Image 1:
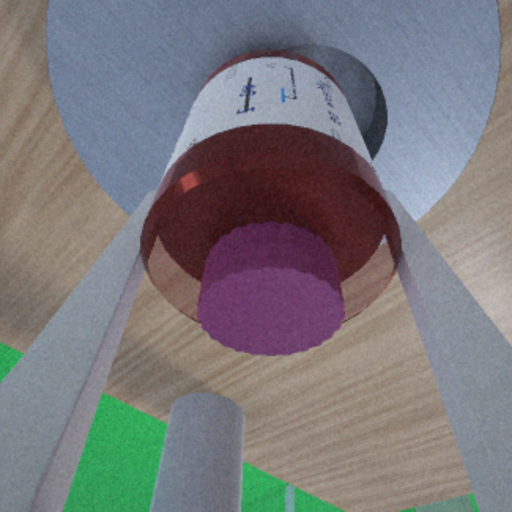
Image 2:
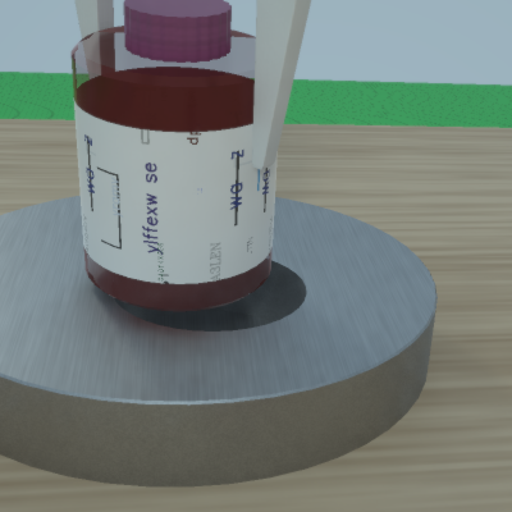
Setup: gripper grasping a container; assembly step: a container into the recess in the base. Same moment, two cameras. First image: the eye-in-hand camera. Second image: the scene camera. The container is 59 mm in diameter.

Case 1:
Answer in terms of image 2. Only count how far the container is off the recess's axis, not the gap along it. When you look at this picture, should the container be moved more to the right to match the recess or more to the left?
right
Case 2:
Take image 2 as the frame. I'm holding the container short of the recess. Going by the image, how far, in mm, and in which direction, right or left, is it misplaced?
9.8 mm, left
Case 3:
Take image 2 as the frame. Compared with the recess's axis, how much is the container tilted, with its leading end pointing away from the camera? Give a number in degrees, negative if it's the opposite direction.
5
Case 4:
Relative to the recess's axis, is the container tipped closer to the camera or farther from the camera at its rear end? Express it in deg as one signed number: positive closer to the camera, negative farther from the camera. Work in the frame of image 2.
5
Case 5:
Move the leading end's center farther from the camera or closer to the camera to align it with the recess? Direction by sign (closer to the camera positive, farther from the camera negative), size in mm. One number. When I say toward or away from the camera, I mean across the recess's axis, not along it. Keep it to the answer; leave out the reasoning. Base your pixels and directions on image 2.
9.4
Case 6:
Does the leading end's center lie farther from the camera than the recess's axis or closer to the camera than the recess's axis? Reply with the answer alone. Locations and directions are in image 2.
Farther
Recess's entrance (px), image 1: (306, 127)
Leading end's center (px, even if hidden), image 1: (270, 128)
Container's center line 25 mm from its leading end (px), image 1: (270, 163)
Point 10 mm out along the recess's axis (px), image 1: (307, 138)
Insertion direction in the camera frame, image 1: [0.06, -0.54, 0.84]
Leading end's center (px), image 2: (179, 267)
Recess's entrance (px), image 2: (210, 286)
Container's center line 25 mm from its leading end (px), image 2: (179, 195)
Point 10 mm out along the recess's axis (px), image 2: (210, 257)
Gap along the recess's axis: 2.5 mm
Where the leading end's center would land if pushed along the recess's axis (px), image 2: (179, 274)
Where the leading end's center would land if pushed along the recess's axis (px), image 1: (271, 125)
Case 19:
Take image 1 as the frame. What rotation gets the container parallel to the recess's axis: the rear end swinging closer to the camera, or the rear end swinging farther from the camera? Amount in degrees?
4° closer
